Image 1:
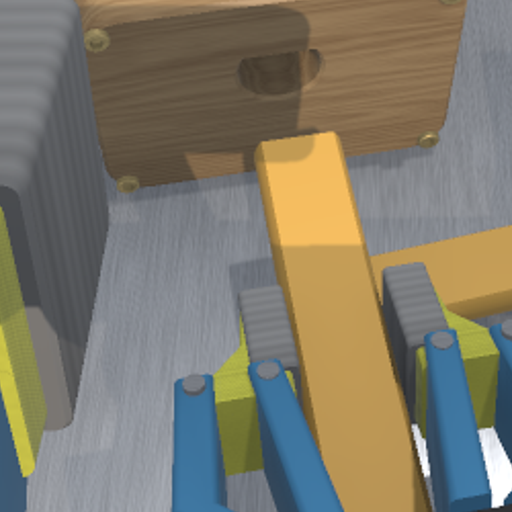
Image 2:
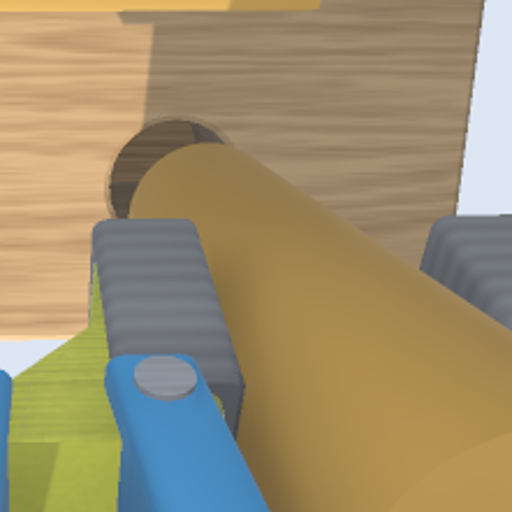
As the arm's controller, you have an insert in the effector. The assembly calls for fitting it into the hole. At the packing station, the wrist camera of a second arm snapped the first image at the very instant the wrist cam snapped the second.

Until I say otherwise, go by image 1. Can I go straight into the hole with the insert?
Yes. It's lined up and straight, so push it straight in.
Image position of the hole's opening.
(280, 71)
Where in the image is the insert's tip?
(297, 151)
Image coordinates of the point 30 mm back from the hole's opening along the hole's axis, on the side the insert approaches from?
(299, 161)
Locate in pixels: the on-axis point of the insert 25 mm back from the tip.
(315, 234)
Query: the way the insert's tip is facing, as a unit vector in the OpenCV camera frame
[-0.18, -0.77, 0.61]
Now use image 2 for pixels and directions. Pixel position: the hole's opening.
(174, 186)
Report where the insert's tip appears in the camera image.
(203, 218)
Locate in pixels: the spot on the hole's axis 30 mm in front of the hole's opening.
(207, 224)
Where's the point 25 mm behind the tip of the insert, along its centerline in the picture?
(242, 263)
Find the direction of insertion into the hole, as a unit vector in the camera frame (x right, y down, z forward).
[-0.02, -0.31, 0.95]
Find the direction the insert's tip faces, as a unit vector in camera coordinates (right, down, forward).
[-0.02, -0.32, 0.95]
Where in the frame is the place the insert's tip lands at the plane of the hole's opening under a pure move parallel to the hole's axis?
(174, 186)
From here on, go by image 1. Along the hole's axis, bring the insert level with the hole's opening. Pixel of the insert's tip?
(280, 72)
